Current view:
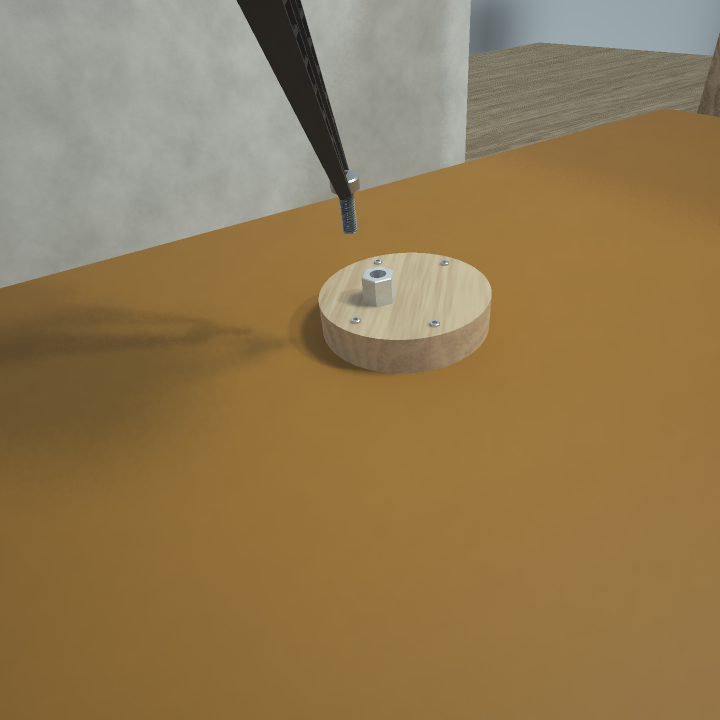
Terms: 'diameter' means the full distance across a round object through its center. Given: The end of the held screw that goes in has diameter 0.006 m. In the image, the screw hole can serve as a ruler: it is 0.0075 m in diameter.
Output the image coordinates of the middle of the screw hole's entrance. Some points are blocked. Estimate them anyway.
(377, 273)
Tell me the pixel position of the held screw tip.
(350, 230)
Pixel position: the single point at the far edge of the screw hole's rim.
(377, 269)
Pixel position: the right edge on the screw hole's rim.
(386, 273)
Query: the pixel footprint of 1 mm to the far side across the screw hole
1.1
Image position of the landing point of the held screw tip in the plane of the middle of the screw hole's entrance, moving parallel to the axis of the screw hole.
(355, 283)
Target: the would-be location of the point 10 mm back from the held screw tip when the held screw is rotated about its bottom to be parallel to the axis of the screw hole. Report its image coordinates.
(347, 206)
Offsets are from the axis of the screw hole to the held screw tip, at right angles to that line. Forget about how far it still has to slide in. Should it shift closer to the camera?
No
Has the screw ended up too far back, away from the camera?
No
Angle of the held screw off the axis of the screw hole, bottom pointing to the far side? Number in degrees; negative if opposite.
+6
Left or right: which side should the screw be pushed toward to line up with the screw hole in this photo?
right
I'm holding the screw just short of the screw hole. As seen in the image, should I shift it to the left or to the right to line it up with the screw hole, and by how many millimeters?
To the right, 10.0 mm
